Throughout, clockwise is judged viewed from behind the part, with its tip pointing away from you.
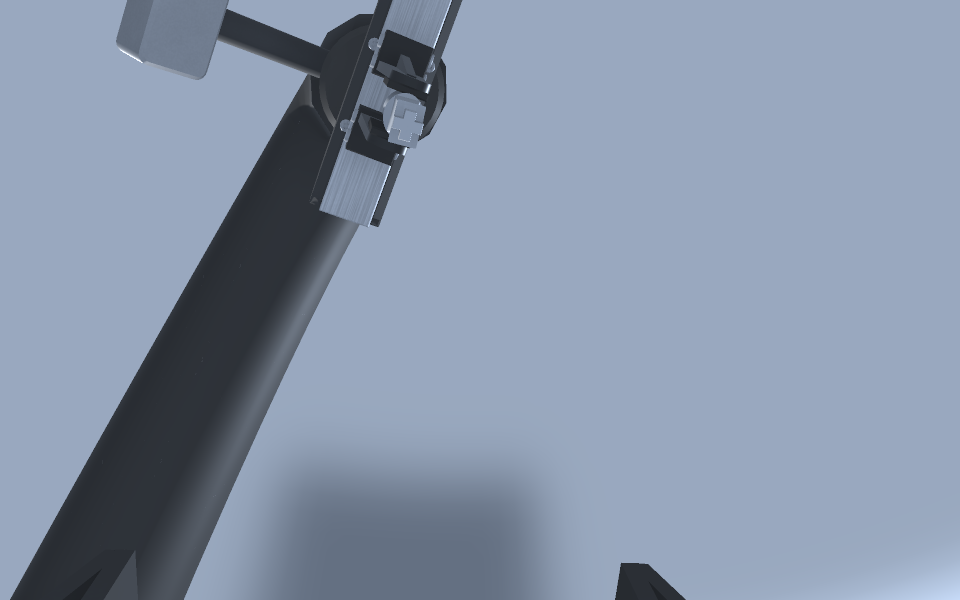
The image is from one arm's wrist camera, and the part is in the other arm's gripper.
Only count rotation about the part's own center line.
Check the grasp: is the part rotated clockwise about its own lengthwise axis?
Yes
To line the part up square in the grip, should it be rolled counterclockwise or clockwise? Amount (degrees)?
Counterclockwise, 6°
